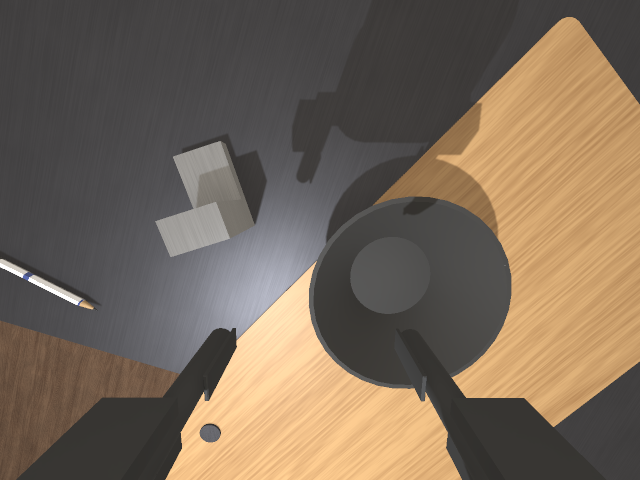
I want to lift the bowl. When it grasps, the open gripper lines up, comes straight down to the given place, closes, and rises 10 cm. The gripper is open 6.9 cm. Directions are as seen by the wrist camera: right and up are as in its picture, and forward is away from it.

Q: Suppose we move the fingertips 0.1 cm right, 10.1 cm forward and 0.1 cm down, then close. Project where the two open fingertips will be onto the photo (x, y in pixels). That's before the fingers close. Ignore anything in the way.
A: (276, 293) and (360, 293)

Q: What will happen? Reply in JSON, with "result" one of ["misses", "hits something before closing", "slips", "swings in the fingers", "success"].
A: {"result": "swings in the fingers"}

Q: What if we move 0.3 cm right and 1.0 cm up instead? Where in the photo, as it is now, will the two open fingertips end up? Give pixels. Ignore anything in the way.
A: (243, 315) and (401, 316)

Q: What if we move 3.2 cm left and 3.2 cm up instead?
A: (162, 263) and (320, 264)
